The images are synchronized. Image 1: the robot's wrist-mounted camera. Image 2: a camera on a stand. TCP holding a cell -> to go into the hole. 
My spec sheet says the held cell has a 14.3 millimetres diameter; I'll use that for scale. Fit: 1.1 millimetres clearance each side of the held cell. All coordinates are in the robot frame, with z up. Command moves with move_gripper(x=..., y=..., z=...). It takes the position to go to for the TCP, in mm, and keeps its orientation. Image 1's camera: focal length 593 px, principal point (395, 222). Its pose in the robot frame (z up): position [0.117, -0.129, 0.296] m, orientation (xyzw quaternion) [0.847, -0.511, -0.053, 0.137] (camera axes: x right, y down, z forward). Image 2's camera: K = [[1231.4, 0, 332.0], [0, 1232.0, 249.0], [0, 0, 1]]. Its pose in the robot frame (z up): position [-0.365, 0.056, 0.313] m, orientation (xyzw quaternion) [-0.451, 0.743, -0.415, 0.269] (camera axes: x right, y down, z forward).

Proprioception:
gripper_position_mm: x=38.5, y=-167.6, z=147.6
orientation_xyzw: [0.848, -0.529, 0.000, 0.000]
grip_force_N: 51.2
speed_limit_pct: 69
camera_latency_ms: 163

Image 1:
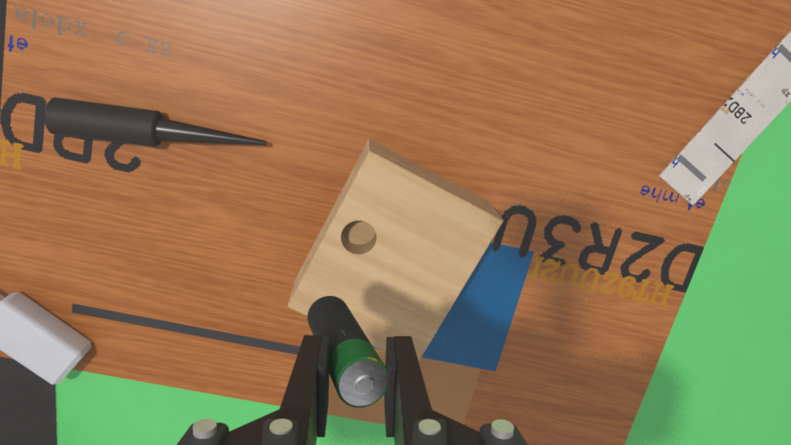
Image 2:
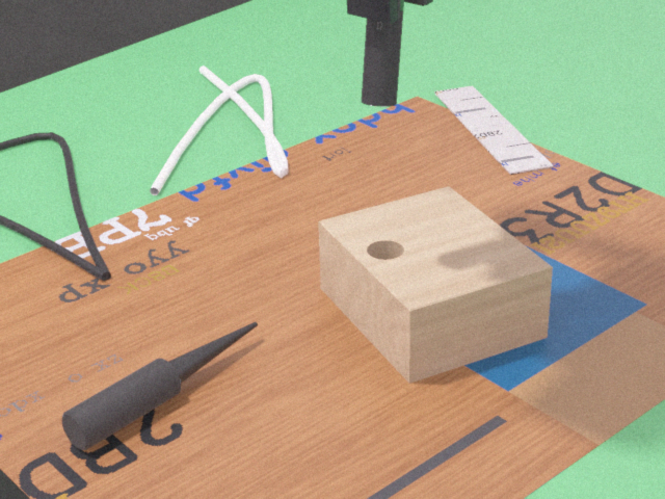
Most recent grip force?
51.2 N
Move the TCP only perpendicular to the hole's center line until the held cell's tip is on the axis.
move_gripper(x=46.2, y=-174.5, z=147.6)
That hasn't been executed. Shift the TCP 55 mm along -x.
move_gripper(x=-16.5, y=-167.6, z=147.6)
